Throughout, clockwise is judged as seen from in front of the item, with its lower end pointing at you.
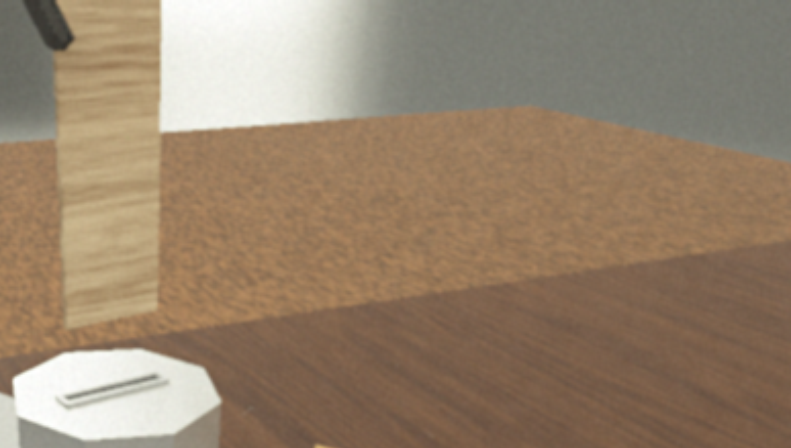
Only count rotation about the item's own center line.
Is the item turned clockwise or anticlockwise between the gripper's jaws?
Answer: anticlockwise
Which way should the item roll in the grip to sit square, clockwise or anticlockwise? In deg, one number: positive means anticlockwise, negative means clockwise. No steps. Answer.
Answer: -19
